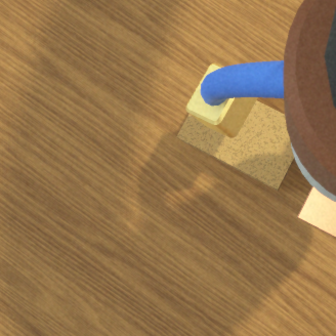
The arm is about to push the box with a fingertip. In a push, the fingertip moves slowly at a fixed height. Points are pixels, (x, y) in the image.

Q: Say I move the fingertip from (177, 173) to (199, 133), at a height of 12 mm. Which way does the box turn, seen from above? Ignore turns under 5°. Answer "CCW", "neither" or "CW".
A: CW

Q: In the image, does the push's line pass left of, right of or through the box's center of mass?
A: Left of it

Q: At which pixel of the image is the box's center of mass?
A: (244, 134)
